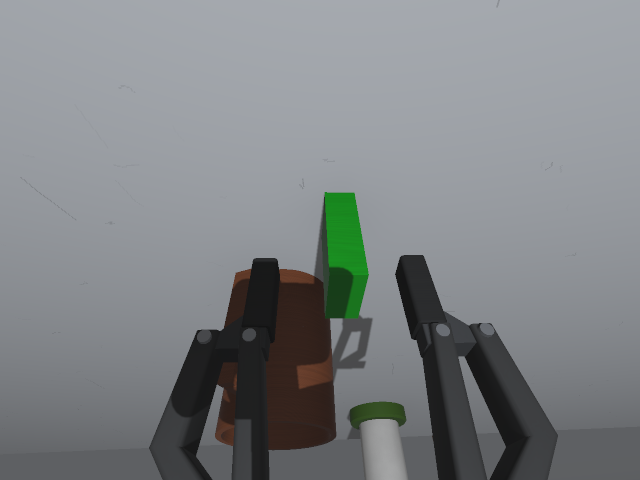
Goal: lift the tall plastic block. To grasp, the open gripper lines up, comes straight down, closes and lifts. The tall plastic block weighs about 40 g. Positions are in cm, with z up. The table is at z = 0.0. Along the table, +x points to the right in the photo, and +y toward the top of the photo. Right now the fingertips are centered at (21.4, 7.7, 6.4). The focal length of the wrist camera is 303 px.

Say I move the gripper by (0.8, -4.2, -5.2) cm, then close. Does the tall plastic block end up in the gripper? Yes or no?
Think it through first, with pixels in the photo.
Open fingertips: (303, 246) and (382, 245)
Their height above the table: 1.2 cm
Way in: clear.
The fingers overlap it by 5.1 cm from their tips.
Width at the pads: 1.8 cm
Once gripped, the pads press on it head-on.
Weight: about 40 g
Center of mass: (340, 252), 1.7 cm horizontally from the middle of where it's gripped
The pads can hold that.
Answer: Yes
